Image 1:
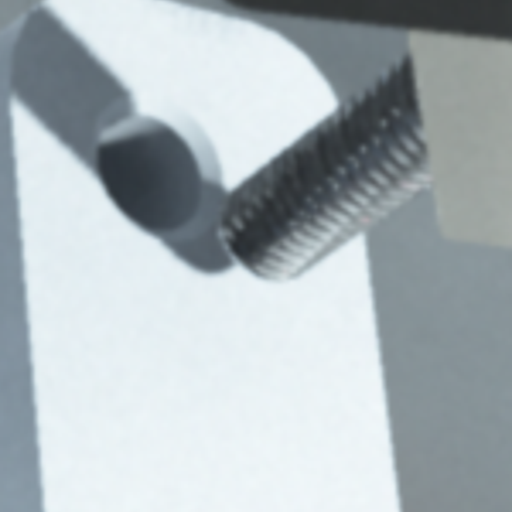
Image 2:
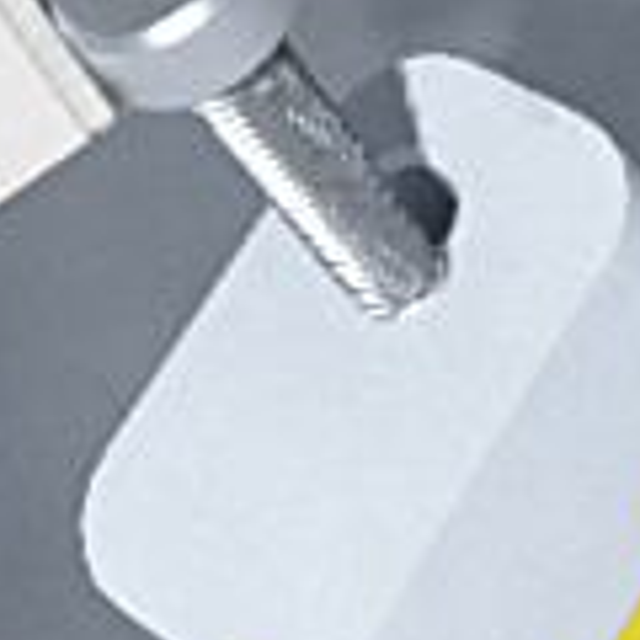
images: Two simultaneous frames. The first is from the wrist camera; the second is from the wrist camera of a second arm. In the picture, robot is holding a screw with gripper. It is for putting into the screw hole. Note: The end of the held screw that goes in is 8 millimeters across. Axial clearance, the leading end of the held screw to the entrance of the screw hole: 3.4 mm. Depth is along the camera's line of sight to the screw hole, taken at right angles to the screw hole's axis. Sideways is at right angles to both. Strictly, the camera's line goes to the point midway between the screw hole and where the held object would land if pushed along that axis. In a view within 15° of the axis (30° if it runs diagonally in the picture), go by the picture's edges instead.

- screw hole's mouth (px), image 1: [160, 166]
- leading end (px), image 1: [261, 236]
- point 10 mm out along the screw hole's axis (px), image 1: [245, 119]
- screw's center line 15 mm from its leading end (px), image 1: [391, 140]
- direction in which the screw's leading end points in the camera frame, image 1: [-0.67, 0.38, 0.64]
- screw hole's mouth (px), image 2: [402, 209]
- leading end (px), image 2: [397, 279]
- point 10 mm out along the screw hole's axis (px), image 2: [345, 156]
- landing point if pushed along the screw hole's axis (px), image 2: [415, 296]
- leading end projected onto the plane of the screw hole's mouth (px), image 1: [233, 249]

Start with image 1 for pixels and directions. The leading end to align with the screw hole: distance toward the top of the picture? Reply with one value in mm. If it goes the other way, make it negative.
7.6

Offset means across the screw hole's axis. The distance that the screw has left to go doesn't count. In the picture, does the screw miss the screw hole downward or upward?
It misses downward in the picture.

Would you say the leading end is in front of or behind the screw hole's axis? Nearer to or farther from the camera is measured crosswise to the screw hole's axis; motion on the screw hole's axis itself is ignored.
behind

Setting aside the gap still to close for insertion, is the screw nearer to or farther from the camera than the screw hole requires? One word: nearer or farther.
farther

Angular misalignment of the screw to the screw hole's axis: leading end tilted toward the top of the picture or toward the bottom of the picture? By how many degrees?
down, 8°

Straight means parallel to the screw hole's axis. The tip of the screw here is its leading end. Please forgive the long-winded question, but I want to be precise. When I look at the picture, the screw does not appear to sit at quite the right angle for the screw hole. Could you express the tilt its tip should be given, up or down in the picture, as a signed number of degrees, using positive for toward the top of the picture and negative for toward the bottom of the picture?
+8°
